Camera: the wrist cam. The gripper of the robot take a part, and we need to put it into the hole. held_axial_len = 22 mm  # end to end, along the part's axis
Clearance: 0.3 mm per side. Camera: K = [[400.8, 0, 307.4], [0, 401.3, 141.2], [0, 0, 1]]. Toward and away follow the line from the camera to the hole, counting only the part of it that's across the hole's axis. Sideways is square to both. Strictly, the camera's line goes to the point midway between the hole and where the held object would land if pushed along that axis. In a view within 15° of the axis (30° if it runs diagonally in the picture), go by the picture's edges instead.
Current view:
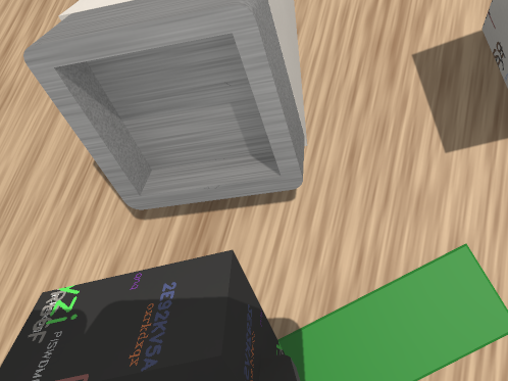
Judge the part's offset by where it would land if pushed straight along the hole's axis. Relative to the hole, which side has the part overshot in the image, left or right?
Right
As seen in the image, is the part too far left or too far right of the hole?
Too far right
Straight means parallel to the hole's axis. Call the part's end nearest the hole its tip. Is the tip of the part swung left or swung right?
It's swung left.
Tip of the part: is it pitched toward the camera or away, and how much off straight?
Away, 8°
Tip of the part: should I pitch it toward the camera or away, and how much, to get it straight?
Toward, 8°
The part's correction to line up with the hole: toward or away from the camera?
Toward
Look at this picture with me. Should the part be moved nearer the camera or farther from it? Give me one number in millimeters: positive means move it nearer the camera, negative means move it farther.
+28.9 mm
